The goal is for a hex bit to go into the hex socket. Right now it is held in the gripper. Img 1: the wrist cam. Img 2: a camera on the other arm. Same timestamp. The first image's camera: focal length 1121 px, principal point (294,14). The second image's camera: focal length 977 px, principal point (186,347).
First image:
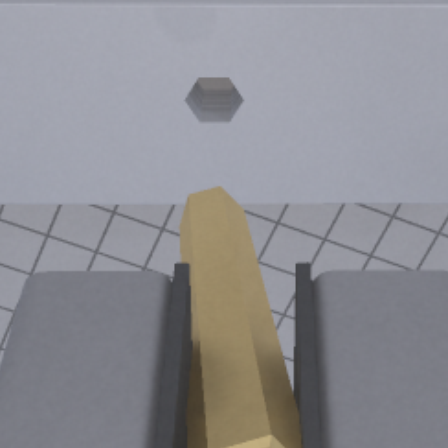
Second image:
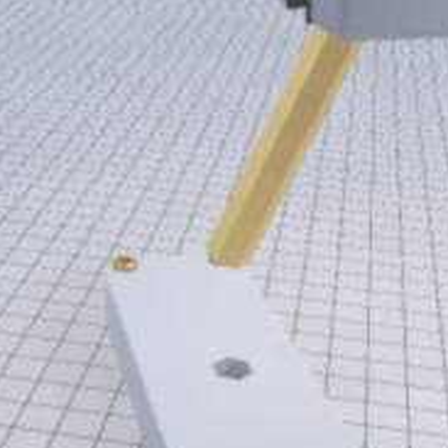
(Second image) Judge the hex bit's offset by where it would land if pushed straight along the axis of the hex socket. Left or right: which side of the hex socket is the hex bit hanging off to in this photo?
left

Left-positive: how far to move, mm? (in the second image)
-3.2 mm

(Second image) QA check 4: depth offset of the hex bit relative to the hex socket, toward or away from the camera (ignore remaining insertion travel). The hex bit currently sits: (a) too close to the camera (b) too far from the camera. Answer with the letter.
a

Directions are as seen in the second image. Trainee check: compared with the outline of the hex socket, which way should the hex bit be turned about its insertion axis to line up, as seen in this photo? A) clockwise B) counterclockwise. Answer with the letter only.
A

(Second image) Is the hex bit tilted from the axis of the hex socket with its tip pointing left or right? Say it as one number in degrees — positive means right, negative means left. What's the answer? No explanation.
-21

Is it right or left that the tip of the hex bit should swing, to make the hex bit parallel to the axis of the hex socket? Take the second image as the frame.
right
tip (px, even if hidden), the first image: (211,216)
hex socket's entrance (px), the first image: (214,100)
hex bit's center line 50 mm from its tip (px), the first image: (231,353)
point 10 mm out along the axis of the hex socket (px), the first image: (211,132)
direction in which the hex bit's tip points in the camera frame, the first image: [-0.11, -0.08, 0.99]
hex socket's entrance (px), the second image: (232,368)
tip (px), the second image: (225,258)
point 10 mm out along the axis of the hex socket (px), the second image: (236,327)
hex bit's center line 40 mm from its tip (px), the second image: (320,71)
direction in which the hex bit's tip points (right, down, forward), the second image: [-0.40, 0.78, 0.48]
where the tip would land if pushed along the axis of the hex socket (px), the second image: (217,371)
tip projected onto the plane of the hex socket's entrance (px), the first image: (218,119)
